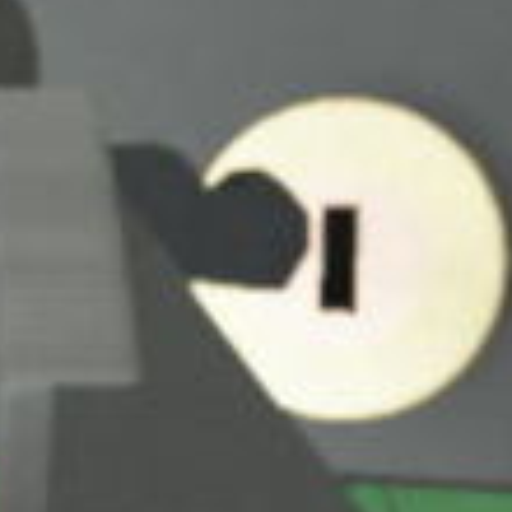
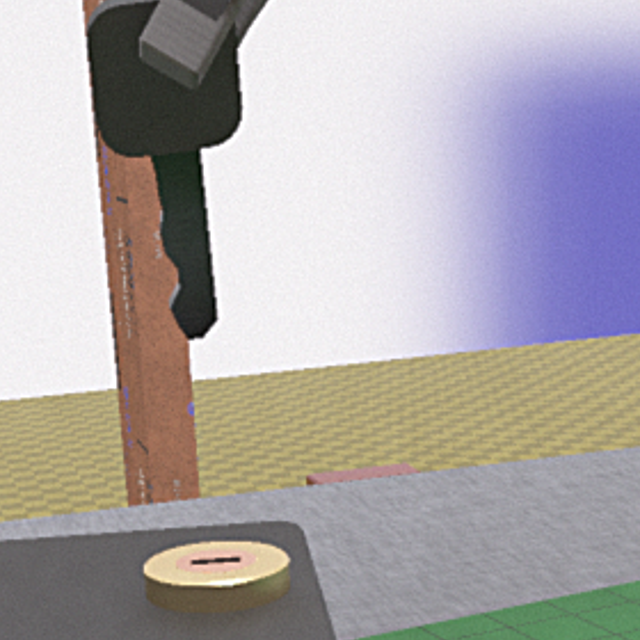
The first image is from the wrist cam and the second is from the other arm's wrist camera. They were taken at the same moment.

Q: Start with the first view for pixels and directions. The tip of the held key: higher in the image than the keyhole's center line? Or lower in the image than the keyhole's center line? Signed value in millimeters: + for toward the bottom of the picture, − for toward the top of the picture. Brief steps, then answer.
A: Tip at [294, 233], keyhole at [338, 258]
Gap along the axis ≈ 37.7 mm
Pushed straight in, it lands at [373, 248]
Its miss has a component of 9.5 px toward the top of the picture
Scale that way ≈ 12.76 px/mm
Offset = 9.5 / 12.76 = 0.7 mm
Final answer: -0.7

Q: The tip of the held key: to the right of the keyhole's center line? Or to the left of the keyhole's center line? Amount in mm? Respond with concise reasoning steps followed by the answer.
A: Tip at [294, 233], keyhole at [338, 258]
Gap along the axis ≈ 37.7 mm
Pushed straight in, it lands at [373, 248]
Its miss has a component of 34.5 px right
Scale that way ≈ 12.88 px/mm
Offset = 34.5 / 12.88 = 2.7 mm
Final answer: right, 2.7 mm
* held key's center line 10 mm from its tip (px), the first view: [212, 219]
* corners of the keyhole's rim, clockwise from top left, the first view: [320, 202], [361, 203], [357, 315], [316, 313]
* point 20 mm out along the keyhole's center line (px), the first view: [297, 252]
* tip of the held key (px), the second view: [195, 336]
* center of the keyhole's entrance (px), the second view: [216, 561]
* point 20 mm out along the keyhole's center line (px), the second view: [208, 446]
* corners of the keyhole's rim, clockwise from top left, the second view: [190, 560], [241, 556], [241, 561], [190, 565]
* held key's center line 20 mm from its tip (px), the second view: [181, 219]
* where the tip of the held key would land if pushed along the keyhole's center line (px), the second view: [210, 557]

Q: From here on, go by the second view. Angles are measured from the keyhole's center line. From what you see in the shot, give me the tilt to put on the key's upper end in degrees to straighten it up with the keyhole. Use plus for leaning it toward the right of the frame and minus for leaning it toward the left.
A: 2°

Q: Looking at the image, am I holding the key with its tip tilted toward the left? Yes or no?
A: No

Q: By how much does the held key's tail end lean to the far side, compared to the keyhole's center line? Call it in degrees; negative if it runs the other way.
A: -20

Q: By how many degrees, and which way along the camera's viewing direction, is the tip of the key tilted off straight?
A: 20° away from the camera
